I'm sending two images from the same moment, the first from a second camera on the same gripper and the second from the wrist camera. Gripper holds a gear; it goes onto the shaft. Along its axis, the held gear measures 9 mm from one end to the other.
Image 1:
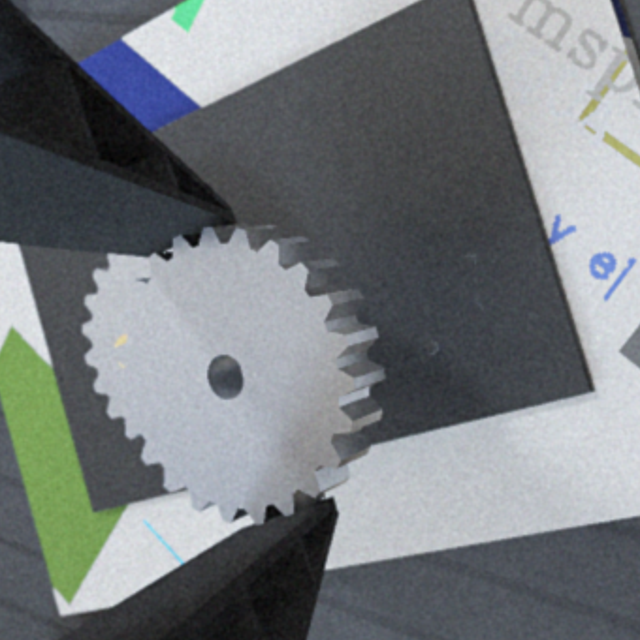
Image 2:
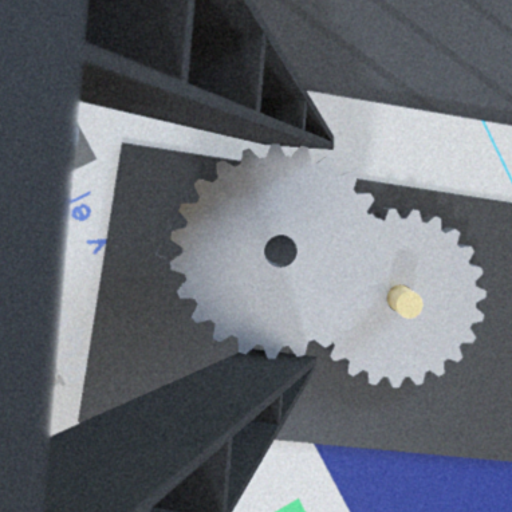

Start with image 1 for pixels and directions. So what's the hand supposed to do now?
Move the gear 8.5 mm toward the top of the picture and 37.0 mm further from the camera. Then guide it straight on.
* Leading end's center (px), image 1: x=259, y=367
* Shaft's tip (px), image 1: x=127, y=352
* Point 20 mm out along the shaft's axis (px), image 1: x=50, y=368
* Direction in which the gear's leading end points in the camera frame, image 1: [0.51, -0.10, 0.85]
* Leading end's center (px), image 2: x=279, y=247
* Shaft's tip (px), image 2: x=409, y=305
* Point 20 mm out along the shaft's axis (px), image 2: x=428, y=318
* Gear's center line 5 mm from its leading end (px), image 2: x=279, y=249
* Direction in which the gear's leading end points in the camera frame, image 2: [-0.18, 0.00, 0.98]
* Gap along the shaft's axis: 8.1 mm
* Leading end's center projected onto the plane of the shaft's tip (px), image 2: x=277, y=245
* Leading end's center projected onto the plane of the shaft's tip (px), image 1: x=286, y=360

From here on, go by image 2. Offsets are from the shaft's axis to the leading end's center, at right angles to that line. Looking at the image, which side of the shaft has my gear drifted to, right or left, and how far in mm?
Left, 34.4 mm
